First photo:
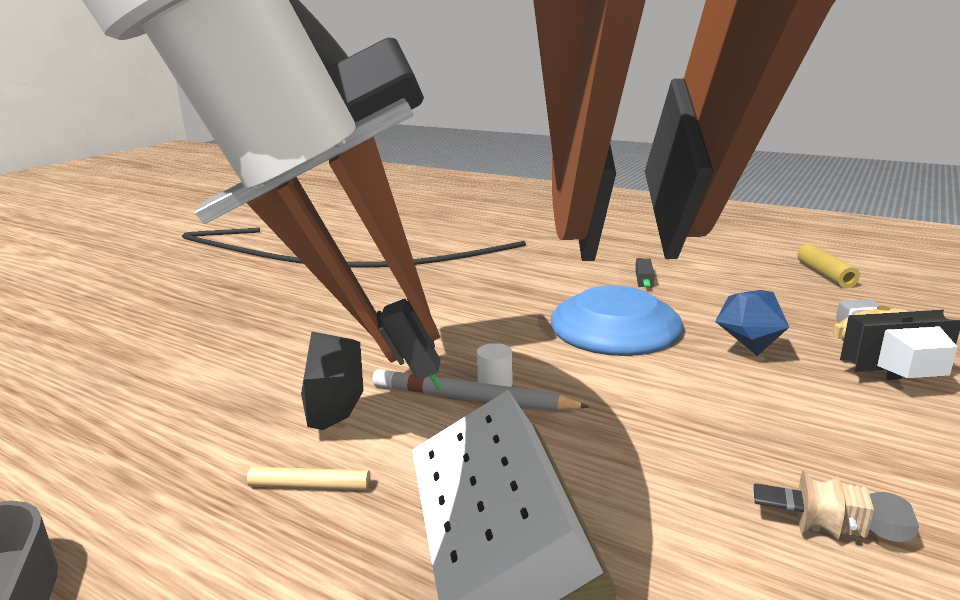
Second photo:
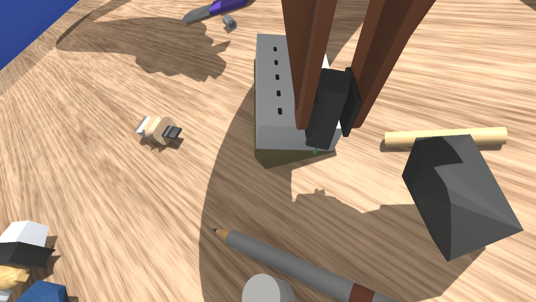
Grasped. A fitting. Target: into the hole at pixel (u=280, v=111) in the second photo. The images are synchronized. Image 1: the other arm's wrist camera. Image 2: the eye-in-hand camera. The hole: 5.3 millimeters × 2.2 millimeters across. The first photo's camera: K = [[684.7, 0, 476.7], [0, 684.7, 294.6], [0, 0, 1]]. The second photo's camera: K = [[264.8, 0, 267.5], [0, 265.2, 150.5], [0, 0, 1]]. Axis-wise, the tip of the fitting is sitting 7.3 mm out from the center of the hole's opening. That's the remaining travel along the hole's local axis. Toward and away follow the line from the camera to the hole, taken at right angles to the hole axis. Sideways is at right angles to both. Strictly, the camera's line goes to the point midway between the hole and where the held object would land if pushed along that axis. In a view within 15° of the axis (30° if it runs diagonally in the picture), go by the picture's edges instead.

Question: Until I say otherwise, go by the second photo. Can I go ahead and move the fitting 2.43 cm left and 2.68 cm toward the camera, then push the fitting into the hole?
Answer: Not yet. That move goes the wrong way. Tilt the fitting's back end 5 degrees right and 2 degrees away from the camera, pivoting on its tip. Twist it 16 degrees counterclockwise, as seen from its back end. Move the fitting 2.43 cm left and 2.68 cm away from the camera. Then guide it straight in.
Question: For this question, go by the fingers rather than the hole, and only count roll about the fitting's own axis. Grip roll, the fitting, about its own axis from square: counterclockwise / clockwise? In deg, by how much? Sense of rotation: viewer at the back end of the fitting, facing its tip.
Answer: Unclear from this view: somewhere between 31 degrees clockwise and 1 degree counterclockwise. I'd look again from closer, or from another side.
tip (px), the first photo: (439, 387)
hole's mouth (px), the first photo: (488, 419)
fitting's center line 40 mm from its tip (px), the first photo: (399, 318)
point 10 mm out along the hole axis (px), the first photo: (476, 402)
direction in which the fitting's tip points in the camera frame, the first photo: [0.42, 0.81, 0.41]
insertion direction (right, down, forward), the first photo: [0.50, 0.76, 0.42]
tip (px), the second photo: (315, 150)
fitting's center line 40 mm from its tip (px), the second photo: (331, 92)
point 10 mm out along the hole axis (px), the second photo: (282, 98)
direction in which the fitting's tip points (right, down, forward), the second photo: [0.00, 0.56, 0.83]
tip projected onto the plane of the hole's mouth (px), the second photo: (311, 158)
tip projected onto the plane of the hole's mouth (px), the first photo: (447, 398)
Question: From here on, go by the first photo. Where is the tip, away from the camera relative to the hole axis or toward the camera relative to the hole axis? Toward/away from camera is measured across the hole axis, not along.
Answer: away
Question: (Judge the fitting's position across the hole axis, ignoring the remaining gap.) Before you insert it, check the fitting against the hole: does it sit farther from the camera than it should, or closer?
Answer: Farther
